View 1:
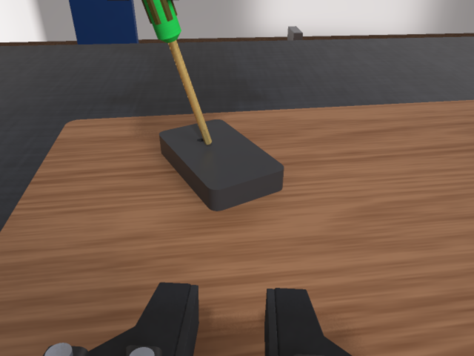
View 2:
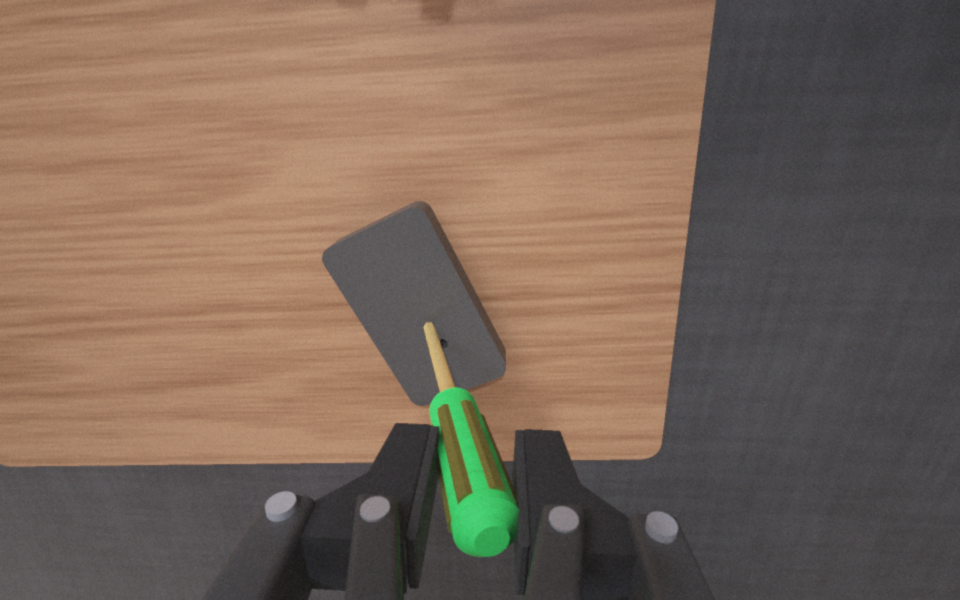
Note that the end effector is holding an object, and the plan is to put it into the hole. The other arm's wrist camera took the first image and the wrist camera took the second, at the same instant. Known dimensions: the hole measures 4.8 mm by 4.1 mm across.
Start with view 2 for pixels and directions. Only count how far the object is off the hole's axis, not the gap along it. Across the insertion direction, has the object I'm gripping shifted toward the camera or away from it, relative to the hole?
It has shifted toward the camera.

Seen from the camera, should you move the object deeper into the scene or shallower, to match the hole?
Deeper

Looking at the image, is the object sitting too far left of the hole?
Yes

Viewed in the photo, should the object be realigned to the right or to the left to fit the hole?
Right

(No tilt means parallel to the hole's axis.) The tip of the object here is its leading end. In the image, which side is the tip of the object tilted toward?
Left

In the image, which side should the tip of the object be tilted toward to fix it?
Right

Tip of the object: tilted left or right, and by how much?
Left by 12°

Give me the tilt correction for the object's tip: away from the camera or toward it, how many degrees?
Toward the camera, 11°
